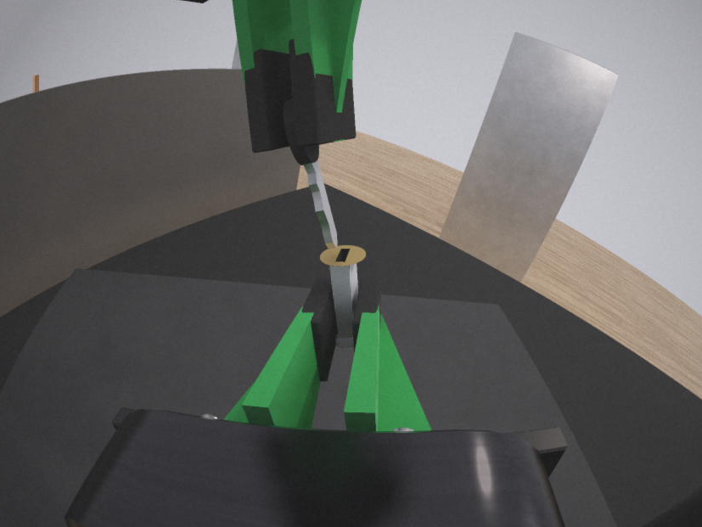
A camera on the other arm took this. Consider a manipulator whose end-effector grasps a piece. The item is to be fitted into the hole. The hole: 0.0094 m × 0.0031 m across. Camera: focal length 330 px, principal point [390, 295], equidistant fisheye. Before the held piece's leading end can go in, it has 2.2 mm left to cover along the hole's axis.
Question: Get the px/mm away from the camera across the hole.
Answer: 1.4
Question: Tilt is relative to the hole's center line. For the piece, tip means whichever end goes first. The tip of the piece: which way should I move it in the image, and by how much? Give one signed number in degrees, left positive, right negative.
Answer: 9°
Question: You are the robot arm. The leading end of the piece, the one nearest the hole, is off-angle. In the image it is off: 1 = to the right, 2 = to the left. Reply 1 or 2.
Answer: 1
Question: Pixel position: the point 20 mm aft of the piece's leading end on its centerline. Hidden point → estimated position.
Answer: [317, 187]
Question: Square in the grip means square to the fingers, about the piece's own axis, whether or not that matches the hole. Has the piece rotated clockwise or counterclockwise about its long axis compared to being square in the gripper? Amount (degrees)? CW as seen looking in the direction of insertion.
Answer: 19° counterclockwise
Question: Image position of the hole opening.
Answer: [342, 255]
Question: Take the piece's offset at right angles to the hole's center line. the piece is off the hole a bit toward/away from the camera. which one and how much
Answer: away, 2.3 mm
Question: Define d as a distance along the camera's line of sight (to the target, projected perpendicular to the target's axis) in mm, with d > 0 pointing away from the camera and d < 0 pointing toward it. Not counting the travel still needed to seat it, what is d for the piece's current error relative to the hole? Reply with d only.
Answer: 2.3
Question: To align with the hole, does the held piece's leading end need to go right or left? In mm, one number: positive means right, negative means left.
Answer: 2.8
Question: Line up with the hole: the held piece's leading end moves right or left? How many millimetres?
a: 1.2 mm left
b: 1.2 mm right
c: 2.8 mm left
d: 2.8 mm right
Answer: d
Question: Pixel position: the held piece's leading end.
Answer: [333, 246]
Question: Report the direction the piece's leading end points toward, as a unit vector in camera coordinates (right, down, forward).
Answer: [0.17, 0.82, 0.55]
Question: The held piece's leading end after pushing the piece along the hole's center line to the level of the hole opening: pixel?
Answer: [333, 252]
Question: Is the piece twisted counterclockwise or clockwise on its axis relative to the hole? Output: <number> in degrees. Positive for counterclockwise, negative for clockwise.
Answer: 4
